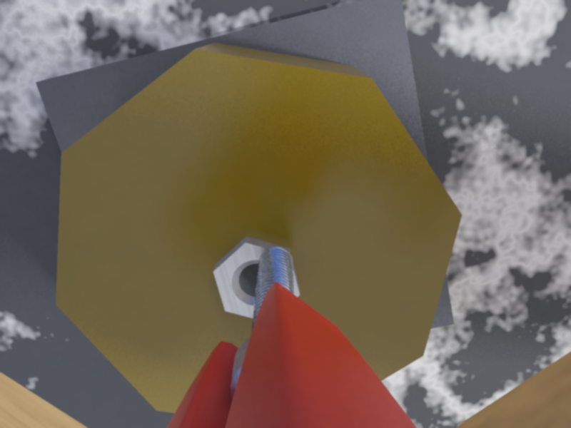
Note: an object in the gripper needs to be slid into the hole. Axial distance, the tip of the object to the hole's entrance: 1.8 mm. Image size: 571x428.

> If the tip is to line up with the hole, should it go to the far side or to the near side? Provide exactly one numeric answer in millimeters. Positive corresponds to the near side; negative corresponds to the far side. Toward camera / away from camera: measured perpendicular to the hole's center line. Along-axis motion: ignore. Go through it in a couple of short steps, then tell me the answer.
Tip at (276, 261), hole at (256, 283)
Gap along the axis ≈ 1.8 mm
Pushed straight in, it lands at (276, 259)
Its miss has a component of 25.4 px to the near side
Scale that way ≈ 3.14 px/mm
Offset = 25.4 / 3.14 = 8.1 mm
Answer: -8.1

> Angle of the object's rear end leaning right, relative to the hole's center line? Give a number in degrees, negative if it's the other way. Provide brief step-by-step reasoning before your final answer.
Tip at (276, 261)
10 mm back along its center line: (275, 277)
If it were straight, that would be at (275, 276)
The difference has a component of 0.0 px left
At about 3.71 px/mm, that's 0.0 / 3.71 = 0.0 mm
Its rear end leans asin(0.0 / 10) = 0° that way
Answer: 0

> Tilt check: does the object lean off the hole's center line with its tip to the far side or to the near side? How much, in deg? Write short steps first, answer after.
If it were straight, the object would be seen about 23° from end-on
It's seen about 25° from end-on
Its rear end leans 25 - 23 = 2° to the far side, so its tip points to the near side
Answer: Near side, 2 deg

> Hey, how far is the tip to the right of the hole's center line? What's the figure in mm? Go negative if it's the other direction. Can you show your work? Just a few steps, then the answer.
Tip at (276, 261), hole at (256, 283)
Gap along the axis ≈ 1.8 mm
Pushed straight in, it lands at (276, 259)
Its miss has a component of 17.5 px right
Scale that way ≈ 3.43 px/mm
Offset = 17.5 / 3.43 = 5.1 mm
Answer: 5.1
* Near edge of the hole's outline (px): (257, 266)
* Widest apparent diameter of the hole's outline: 37 px
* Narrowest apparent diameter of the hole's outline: 33 px
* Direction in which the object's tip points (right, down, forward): [0.00, -0.34, 0.94]
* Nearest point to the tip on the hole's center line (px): (256, 286)
